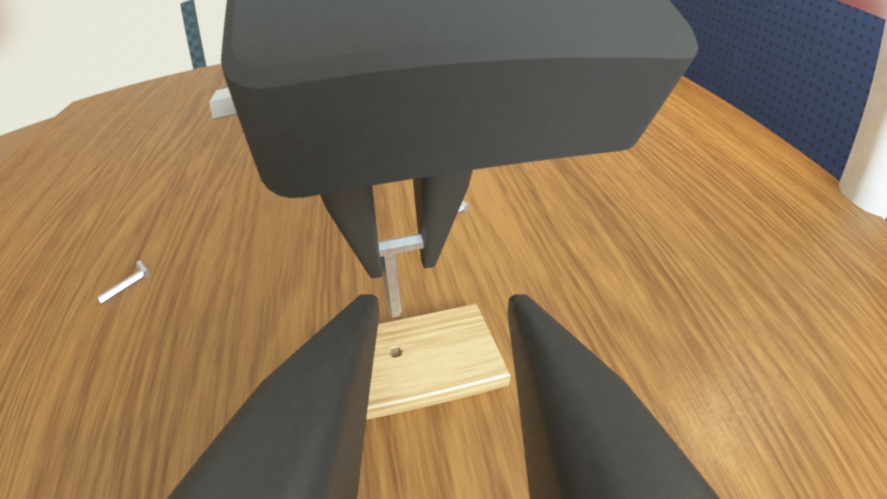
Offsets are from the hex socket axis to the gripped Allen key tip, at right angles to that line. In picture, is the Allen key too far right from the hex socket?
Yes

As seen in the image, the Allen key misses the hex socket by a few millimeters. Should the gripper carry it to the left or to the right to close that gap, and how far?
To the left, 2.0 mm

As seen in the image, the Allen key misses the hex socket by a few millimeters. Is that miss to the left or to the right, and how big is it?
To the right, 2.0 mm

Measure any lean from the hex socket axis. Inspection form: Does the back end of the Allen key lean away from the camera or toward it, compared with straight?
The back end leans 5° toward the camera.

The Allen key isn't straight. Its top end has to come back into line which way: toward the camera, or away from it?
away

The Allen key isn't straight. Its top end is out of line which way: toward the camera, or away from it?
toward
